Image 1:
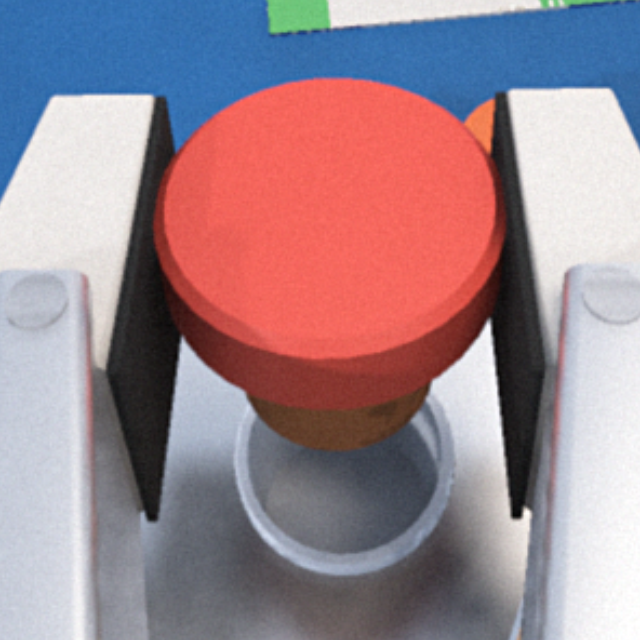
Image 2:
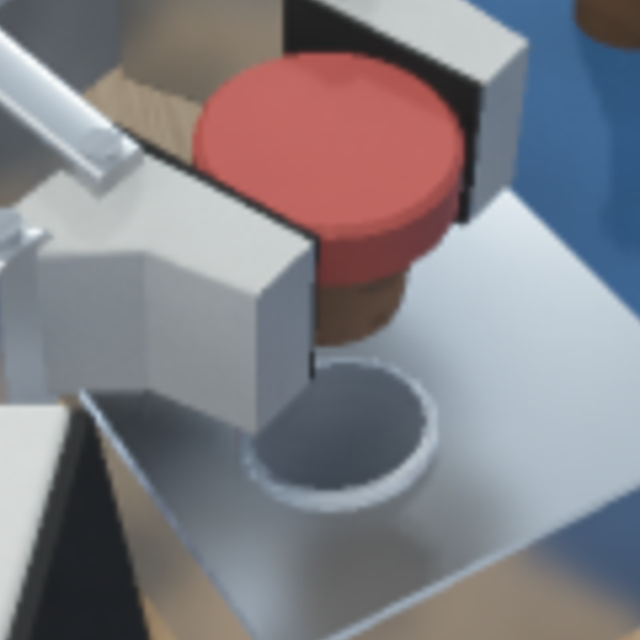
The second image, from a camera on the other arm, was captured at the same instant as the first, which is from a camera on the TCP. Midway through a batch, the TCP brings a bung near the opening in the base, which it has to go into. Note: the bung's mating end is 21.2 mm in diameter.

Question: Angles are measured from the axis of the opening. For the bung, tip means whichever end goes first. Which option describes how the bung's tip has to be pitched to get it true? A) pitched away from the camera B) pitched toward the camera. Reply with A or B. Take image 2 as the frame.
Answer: B

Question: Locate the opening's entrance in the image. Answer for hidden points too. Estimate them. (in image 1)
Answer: (344, 449)

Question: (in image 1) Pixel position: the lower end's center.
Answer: (337, 358)

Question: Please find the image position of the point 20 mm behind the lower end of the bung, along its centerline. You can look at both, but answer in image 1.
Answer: (331, 227)

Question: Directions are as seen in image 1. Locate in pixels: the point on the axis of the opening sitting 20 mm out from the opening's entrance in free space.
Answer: (338, 372)

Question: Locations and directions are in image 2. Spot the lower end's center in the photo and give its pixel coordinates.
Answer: (323, 286)

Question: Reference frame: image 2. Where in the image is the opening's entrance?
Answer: (337, 424)

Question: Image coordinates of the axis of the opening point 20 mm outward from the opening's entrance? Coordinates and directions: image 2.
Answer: (325, 306)

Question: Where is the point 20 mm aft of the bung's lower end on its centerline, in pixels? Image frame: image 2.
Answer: (328, 163)

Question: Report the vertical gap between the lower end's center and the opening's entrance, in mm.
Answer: 23 mm

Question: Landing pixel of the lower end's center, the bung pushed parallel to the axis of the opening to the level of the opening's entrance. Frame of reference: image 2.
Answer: (337, 424)

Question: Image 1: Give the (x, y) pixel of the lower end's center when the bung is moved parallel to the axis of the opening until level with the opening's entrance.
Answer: (344, 449)
